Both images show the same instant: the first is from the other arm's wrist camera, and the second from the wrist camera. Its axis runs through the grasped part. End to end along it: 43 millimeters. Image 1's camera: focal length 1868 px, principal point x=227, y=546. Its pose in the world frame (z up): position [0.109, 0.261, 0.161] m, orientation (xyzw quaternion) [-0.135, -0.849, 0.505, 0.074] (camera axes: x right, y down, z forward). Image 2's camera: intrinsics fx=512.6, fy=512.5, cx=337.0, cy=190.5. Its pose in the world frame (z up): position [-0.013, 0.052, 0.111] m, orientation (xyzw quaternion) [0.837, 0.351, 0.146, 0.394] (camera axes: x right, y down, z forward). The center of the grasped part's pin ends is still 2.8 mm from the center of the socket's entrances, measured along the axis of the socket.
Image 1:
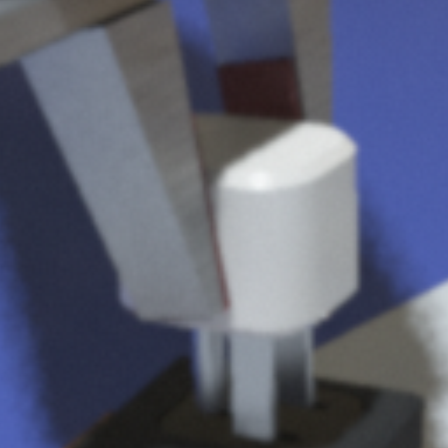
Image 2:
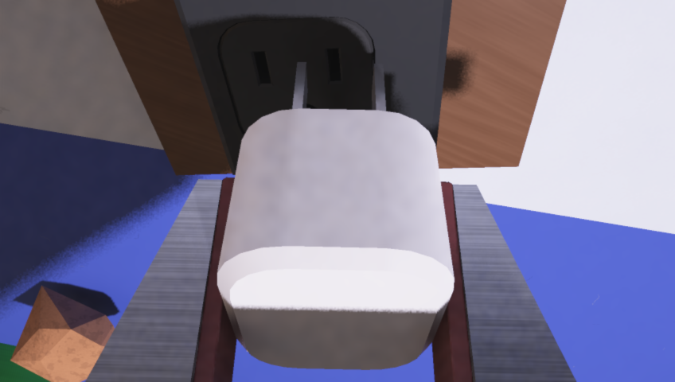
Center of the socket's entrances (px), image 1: x=262, y=414
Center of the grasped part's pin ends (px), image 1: x=245, y=415
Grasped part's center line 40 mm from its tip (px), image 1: x=233, y=162
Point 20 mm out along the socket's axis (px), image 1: x=261, y=295
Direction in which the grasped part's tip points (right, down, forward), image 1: [0.05, 0.88, 0.48]
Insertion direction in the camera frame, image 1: [0.01, 0.88, 0.48]
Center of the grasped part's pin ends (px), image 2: x=339, y=99
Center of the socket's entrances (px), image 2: x=301, y=91
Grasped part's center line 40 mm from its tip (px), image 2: x=334, y=306
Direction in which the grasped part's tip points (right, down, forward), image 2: [0.02, -0.78, 0.62]
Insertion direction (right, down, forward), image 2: [0.03, -0.76, 0.65]
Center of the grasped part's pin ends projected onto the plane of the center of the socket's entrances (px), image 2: x=339, y=89
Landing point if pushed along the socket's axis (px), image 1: x=245, y=431

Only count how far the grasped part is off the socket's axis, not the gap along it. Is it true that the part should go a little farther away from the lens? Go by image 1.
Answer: Yes

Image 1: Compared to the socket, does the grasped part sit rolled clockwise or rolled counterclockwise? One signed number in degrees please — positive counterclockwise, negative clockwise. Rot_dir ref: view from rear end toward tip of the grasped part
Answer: -5

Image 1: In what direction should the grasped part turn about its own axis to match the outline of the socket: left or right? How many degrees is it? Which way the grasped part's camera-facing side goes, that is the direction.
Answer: Right, 5°

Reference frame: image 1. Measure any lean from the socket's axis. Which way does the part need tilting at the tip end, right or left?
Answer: Left

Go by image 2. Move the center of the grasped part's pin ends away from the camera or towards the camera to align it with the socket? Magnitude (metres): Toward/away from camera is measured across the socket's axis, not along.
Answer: Away, 0.0012 m
